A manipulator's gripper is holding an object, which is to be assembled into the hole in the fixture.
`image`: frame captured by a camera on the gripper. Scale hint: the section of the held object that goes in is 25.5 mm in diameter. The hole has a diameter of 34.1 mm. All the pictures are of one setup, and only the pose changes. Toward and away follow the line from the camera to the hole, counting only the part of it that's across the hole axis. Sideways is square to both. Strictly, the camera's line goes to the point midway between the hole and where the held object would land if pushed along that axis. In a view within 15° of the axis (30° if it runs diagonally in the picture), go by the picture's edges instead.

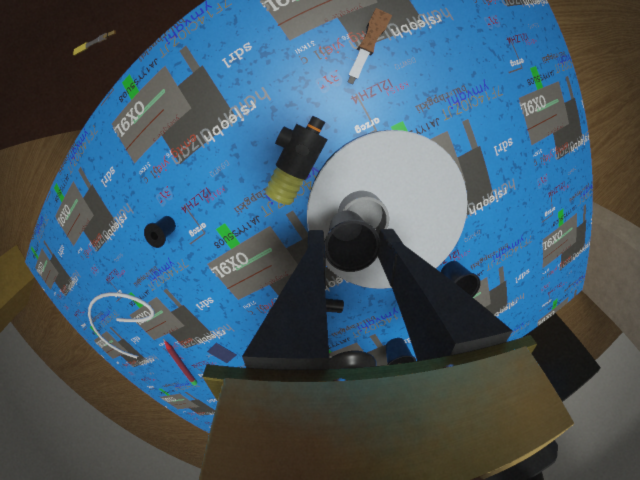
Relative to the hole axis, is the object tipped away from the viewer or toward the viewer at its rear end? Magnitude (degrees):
0.0°
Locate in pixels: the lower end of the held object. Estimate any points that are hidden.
[346, 226]
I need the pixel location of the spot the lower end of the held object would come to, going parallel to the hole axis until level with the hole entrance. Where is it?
[346, 226]
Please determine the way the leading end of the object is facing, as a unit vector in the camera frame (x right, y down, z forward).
[-0.02, -0.44, 0.90]
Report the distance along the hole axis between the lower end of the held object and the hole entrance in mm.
0.2 mm

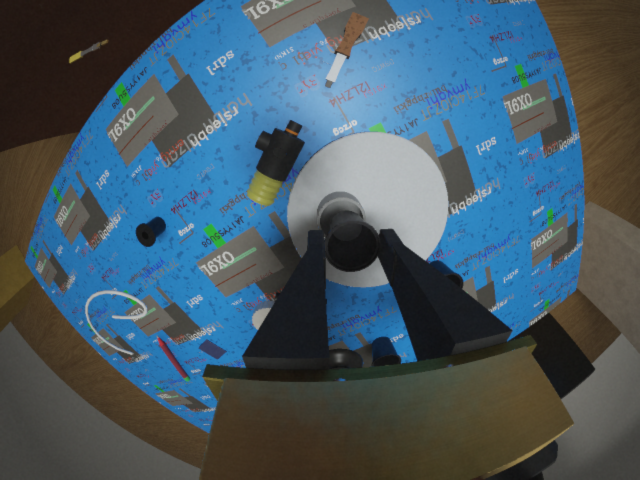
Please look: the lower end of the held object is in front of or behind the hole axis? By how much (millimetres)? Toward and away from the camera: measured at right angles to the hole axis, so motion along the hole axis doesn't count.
2.3 mm behind
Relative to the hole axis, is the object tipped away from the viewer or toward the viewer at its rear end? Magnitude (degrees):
0.1° toward
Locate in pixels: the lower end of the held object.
[346, 226]
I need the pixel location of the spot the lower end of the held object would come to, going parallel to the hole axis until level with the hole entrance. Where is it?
[345, 223]
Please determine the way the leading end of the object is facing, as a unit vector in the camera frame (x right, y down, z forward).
[-0.02, -0.44, 0.90]
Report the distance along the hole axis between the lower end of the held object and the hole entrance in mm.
7.0 mm

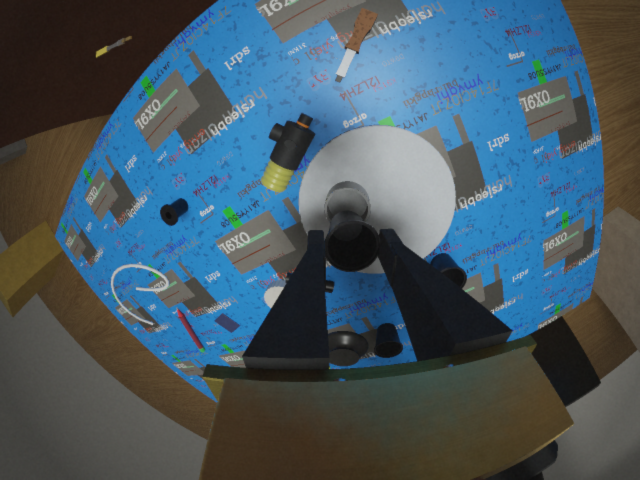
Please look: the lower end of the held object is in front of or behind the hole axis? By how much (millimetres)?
4.8 mm behind
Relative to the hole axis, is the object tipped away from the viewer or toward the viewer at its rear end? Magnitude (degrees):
3.8° toward
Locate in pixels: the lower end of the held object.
[346, 226]
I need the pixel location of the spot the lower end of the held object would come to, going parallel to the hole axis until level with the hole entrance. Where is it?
[346, 214]
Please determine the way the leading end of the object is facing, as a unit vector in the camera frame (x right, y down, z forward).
[-0.02, -0.44, 0.90]
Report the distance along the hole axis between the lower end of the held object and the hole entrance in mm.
21.6 mm

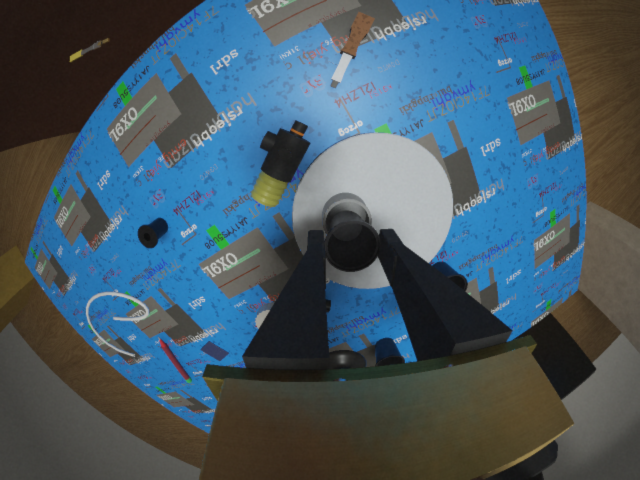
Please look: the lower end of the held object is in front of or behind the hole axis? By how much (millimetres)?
0.7 mm behind
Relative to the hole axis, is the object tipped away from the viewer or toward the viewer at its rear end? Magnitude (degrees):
0.1° toward
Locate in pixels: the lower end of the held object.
[346, 226]
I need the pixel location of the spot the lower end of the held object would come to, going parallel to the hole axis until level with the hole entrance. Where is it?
[345, 224]
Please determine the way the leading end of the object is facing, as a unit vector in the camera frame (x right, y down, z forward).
[-0.02, -0.44, 0.90]
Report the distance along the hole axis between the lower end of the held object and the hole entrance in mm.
4.7 mm

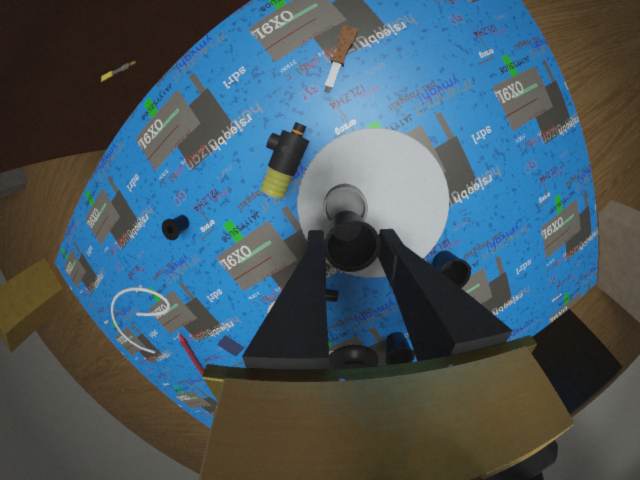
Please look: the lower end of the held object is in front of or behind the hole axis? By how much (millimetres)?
6.6 mm behind
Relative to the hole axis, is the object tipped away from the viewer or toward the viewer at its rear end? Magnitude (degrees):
5.1° away
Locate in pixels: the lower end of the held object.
[346, 226]
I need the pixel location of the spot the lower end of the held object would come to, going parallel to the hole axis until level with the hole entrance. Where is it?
[345, 216]
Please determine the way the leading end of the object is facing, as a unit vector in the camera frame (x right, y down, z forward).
[-0.02, -0.44, 0.90]
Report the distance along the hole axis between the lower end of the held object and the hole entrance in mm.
Hard to tell from nearly end-on: about 9 to 31 mm. A look from the side would help.

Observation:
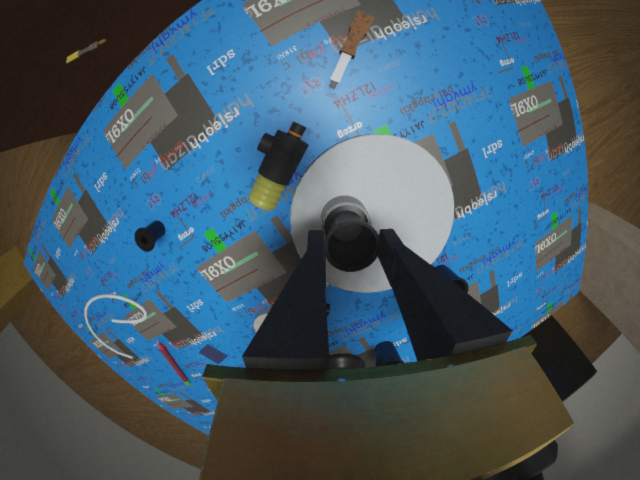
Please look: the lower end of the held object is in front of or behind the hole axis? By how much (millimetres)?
0.0 mm
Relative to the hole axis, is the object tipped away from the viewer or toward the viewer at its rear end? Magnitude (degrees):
0.0°
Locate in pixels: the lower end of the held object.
[346, 226]
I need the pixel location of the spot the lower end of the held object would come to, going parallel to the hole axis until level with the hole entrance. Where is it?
[346, 226]
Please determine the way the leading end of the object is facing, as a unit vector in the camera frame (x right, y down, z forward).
[-0.02, -0.44, 0.90]
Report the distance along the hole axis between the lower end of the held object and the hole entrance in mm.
0.1 mm

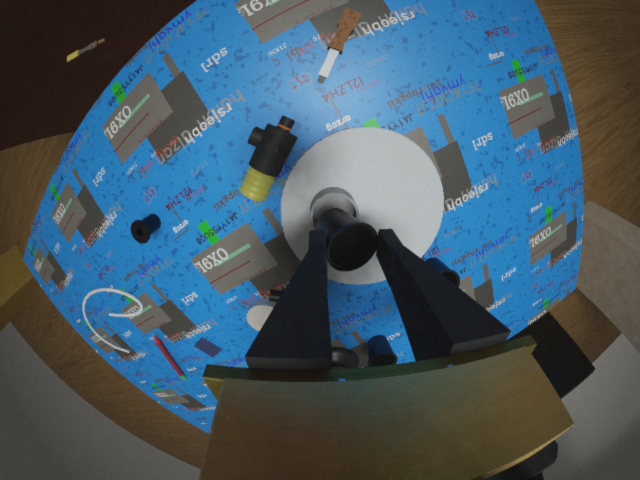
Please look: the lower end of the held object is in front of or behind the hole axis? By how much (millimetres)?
2.0 mm behind
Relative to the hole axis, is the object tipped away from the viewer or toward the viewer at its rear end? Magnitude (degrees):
9.9° away
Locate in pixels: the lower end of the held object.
[333, 223]
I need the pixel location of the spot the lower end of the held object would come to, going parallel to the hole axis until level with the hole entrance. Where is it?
[332, 219]
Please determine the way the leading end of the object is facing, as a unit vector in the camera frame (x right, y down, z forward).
[-0.33, -0.50, 0.80]
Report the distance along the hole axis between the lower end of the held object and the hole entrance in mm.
8.4 mm

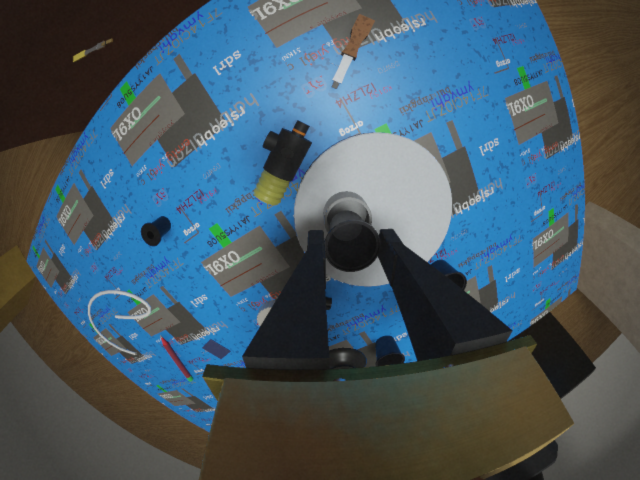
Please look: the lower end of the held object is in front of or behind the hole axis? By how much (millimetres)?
0.3 mm behind
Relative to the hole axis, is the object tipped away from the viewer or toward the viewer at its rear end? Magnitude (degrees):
0.1° away
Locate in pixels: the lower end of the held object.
[346, 226]
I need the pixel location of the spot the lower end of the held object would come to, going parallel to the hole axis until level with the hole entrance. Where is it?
[345, 222]
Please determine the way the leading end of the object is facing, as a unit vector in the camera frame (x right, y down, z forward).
[-0.02, -0.44, 0.90]
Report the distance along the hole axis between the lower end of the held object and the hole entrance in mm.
8.9 mm
